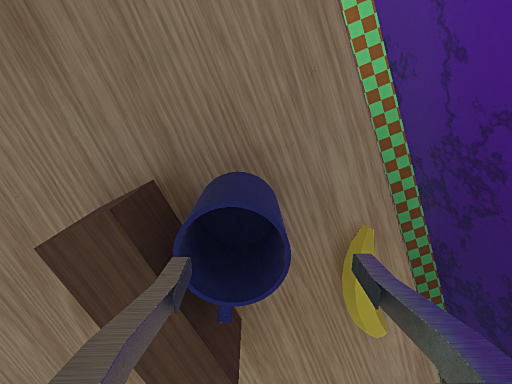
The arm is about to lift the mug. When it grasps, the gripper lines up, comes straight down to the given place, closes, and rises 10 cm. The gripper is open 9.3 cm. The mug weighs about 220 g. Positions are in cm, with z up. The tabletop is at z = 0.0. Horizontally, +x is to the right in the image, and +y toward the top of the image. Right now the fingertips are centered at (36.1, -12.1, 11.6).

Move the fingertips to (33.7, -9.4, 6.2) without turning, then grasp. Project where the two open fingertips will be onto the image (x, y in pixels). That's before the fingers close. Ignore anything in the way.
(171, 192) and (297, 190)

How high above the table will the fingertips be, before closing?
6.2 cm

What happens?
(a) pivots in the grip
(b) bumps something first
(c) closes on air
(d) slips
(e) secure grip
d

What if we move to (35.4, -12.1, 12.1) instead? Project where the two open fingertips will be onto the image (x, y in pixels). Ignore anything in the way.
(176, 269) and (341, 266)

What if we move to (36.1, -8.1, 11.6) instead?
(186, 199) and (359, 196)

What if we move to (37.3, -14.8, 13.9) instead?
(208, 333) and (384, 329)
